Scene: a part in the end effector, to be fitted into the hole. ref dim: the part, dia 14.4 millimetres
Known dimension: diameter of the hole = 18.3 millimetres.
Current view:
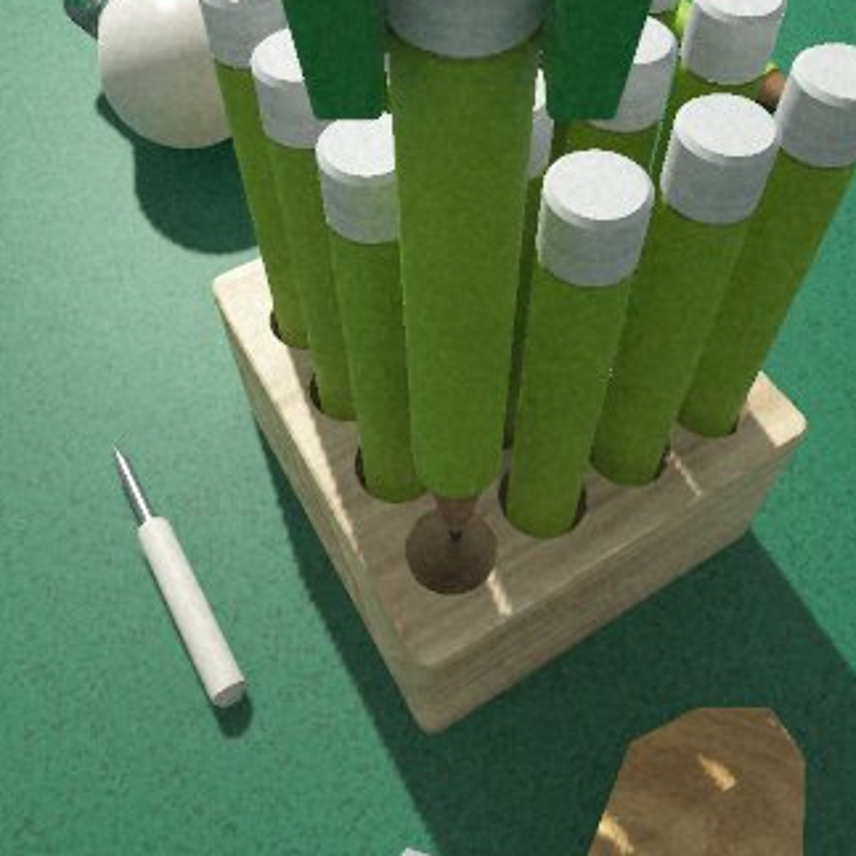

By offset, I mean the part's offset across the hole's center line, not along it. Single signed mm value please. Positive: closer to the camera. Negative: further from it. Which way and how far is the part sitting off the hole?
1
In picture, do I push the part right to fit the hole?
No
